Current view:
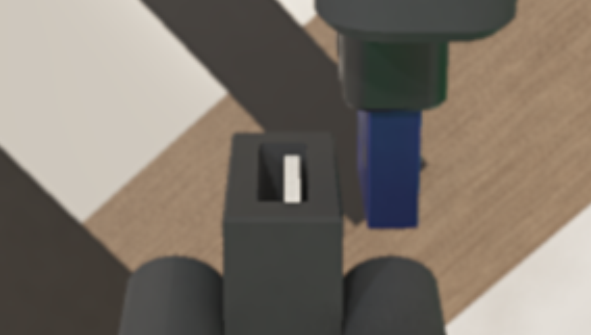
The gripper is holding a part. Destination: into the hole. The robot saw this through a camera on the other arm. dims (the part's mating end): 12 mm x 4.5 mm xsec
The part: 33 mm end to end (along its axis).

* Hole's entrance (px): (283, 170)
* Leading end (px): (386, 195)
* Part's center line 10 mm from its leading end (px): (388, 96)
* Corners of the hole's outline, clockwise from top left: (258, 142), (307, 142), (310, 202), (255, 202)
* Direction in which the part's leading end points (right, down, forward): [0.02, 0.93, 0.38]
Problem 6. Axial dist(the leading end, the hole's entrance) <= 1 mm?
Yes
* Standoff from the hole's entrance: 0.0003 m
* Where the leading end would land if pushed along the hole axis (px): (386, 199)
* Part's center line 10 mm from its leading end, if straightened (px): (390, 95)
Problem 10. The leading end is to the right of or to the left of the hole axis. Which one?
Right
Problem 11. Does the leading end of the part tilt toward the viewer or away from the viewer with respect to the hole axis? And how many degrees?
Away, 2°
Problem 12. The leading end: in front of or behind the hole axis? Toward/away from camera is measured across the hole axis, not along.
In front
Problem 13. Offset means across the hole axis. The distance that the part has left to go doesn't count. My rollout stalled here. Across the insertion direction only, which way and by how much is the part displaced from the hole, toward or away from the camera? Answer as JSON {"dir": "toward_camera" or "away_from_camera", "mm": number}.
{"dir": "toward_camera", "mm": 5.1}
